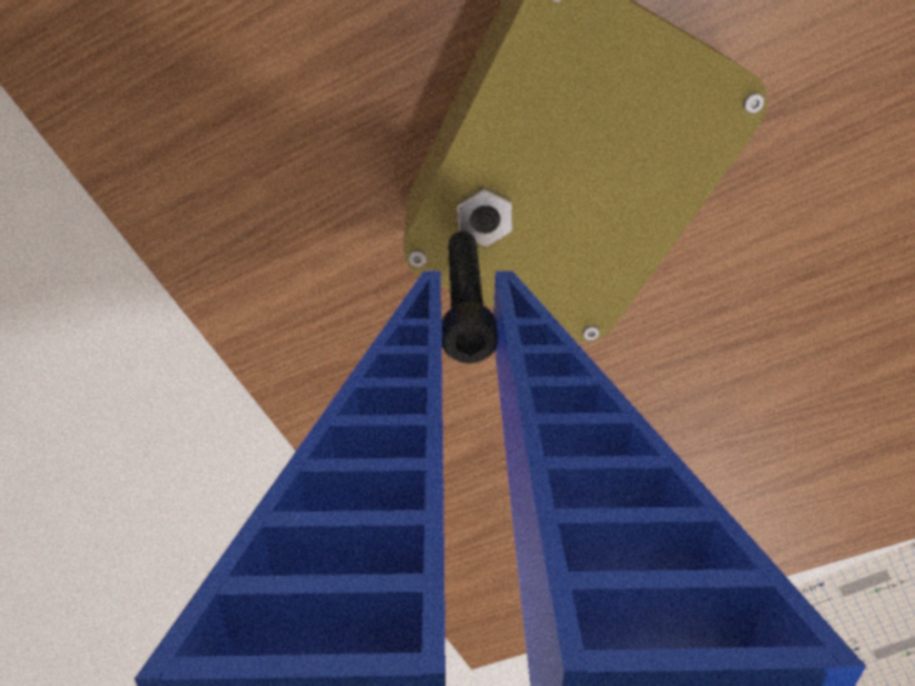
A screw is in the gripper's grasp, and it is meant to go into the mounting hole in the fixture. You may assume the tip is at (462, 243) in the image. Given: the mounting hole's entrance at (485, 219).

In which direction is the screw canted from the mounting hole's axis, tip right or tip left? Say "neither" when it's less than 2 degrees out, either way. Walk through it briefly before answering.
Tip at (462, 243)
30 mm back along its center line: (466, 298)
If it were straight, that would be at (466, 299)
The difference has a component of 0.3 px right
At about 4.25 px/mm, that's 0.3 / 4.25 = 0.1 mm
Its back end leans asin(0.1 / 30) = 0° that way
Final answer: neither

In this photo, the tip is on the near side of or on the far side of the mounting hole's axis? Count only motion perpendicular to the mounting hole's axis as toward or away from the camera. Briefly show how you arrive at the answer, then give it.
Tip at (462, 243), mounting hole at (485, 219)
Gap along the axis ≈ 0.2 mm
Pushed straight in, it lands at (462, 243)
Its miss has a component of 20.8 px to the far side
Scale that way ≈ 3.42 px/mm
Offset = 20.8 / 3.42 = 6.1 mm
Final answer: Far side

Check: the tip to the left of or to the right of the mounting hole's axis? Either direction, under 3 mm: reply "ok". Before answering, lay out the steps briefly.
Tip at (462, 243), mounting hole at (485, 219)
Gap along the axis ≈ 0.2 mm
Pushed straight in, it lands at (462, 243)
Its miss has a component of 25.4 px left
Scale that way ≈ 3.73 px/mm
Offset = 25.4 / 3.73 = 6.8 mm
Final answer: Left
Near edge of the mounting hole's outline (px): (483, 205)
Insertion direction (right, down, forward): [-0.03, -0.55, 0.83]
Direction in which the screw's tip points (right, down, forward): [-0.03, -0.55, 0.84]
